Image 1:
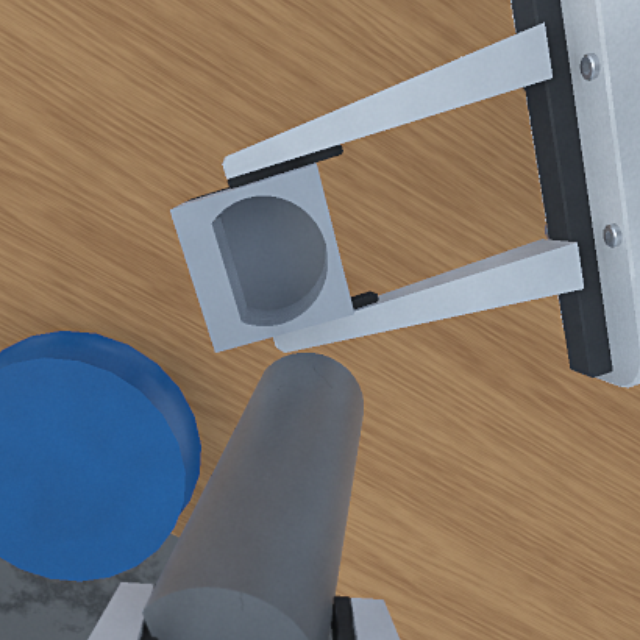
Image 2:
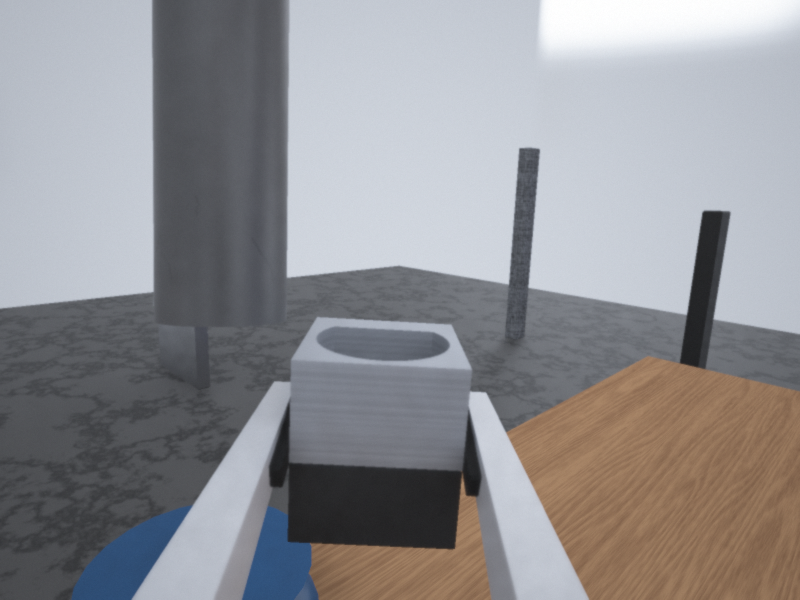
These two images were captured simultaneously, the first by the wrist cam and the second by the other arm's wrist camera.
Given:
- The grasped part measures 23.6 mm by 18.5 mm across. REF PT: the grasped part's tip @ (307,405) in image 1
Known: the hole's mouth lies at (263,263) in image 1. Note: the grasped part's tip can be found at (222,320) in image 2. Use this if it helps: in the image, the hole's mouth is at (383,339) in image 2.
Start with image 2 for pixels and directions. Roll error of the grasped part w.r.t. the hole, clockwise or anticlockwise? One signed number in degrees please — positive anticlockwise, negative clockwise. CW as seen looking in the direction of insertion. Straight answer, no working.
0
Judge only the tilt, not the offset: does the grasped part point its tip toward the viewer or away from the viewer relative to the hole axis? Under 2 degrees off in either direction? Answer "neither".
Toward
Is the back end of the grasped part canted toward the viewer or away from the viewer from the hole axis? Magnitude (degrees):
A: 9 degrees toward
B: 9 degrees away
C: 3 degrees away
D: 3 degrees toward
B
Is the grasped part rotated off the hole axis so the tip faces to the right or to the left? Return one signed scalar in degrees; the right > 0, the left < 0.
1
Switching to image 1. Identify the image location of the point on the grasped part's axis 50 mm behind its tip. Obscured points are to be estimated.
(268,527)
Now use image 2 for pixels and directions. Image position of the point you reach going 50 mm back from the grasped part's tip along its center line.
(223,48)
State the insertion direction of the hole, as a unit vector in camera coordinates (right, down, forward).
[-0.06, 0.98, 0.20]
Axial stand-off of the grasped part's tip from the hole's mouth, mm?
2 mm
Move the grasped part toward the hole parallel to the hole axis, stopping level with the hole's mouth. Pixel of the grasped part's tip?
(222,331)
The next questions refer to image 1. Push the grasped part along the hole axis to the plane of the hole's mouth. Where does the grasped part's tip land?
(307,402)
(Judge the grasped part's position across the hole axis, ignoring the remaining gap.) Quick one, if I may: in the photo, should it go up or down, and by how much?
Up, 29 mm
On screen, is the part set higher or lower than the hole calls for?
lower
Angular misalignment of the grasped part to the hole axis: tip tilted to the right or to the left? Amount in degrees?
Right, 7 degrees
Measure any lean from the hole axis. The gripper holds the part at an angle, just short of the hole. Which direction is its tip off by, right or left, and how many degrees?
Right, 7 degrees
